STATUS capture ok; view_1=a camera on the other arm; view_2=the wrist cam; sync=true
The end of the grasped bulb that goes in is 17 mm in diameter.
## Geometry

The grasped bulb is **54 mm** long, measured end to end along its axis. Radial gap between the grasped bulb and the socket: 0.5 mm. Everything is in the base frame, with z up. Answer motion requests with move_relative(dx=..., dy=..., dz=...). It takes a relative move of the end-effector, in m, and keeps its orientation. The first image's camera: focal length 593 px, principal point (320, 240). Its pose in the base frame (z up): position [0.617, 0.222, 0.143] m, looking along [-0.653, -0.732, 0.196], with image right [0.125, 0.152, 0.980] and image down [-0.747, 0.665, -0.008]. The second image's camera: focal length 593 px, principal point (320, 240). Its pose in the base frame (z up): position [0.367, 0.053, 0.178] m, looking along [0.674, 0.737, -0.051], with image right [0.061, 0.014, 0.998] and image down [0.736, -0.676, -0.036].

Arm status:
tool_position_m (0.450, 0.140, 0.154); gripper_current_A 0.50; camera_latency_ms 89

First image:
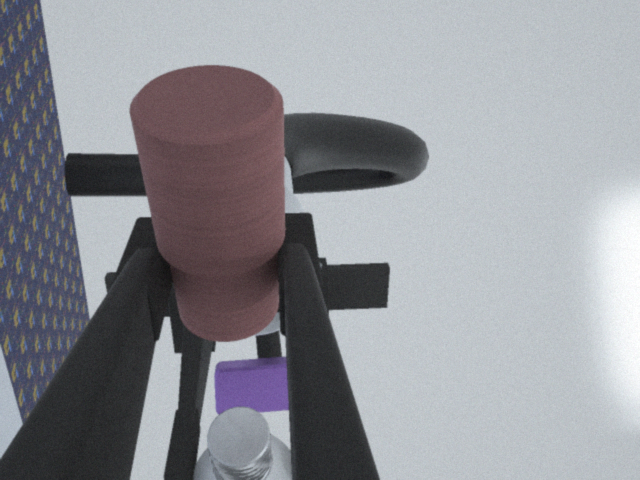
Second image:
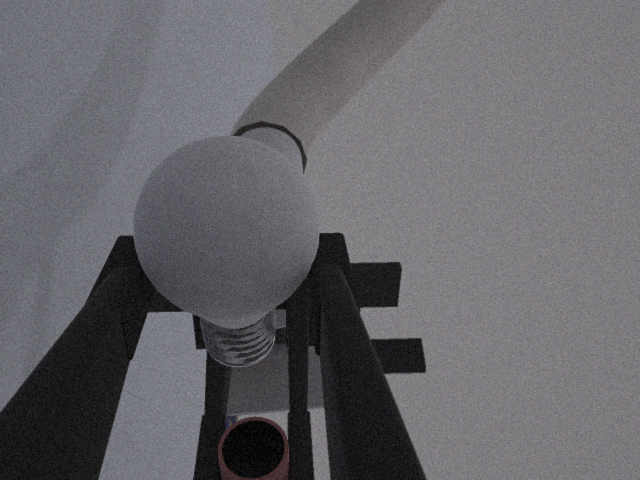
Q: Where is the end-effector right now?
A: (0.450, 0.140, 0.154)
